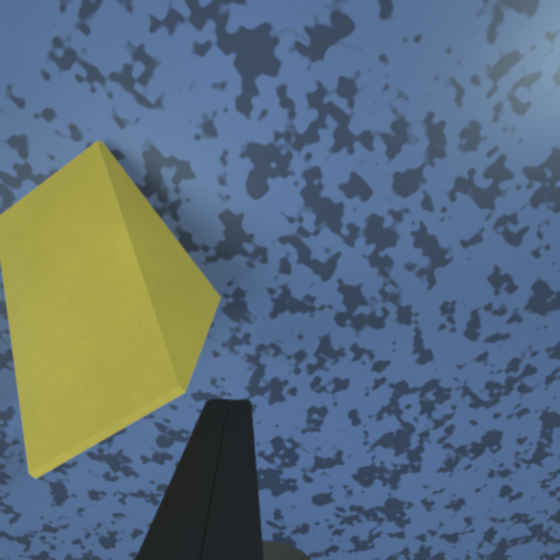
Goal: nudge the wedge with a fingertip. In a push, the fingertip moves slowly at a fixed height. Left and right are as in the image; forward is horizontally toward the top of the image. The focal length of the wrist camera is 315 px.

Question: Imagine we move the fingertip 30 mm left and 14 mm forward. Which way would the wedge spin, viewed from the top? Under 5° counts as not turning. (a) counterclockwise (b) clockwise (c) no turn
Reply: b

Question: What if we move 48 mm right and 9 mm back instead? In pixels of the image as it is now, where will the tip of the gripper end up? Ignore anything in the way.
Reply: (383, 424)

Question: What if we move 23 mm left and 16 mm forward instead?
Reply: (144, 360)

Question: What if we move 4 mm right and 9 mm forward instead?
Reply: (240, 377)

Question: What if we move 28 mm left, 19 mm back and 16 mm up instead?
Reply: (122, 506)
